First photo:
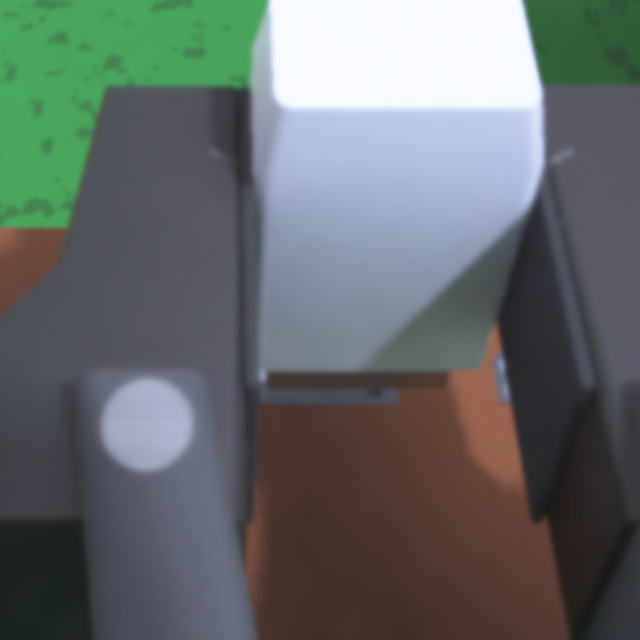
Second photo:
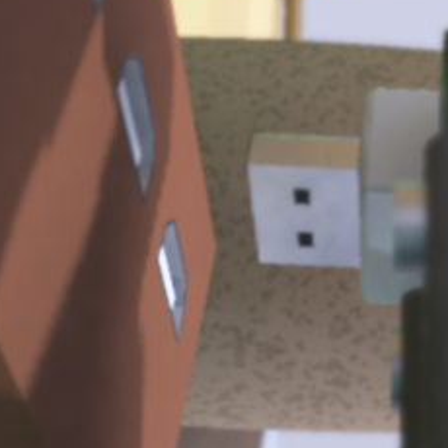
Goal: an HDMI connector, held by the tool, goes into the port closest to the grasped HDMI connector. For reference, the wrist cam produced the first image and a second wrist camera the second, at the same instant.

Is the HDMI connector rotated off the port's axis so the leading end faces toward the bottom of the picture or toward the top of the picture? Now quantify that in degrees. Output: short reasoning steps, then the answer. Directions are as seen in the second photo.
Leading end at (255, 191)
10 mm back along its center line: (376, 197)
If it were straight, that would be at (376, 197)
The difference has a component of 0.0 px toward the bottom of the picture
At about 12.69 px/mm, that's 0.0 / 12.69 = 0.0 mm
Its tail end leans asin(0.0 / 10) = 0° that way
So: 0°
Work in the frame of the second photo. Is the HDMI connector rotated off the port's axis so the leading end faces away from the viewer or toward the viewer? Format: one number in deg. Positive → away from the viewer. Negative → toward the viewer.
0
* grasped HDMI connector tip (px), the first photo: (353, 362)
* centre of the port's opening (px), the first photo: (305, 368)
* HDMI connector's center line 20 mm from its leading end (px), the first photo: (373, 231)
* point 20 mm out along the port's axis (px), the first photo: (316, 251)
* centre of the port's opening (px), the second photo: (139, 121)
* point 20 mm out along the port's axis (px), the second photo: (376, 132)
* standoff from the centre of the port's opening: 10.2 mm
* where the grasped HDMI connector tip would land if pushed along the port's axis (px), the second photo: (132, 186)
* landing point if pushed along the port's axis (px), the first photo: (345, 416)
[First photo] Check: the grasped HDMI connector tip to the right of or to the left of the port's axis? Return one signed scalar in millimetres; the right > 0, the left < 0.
3.9
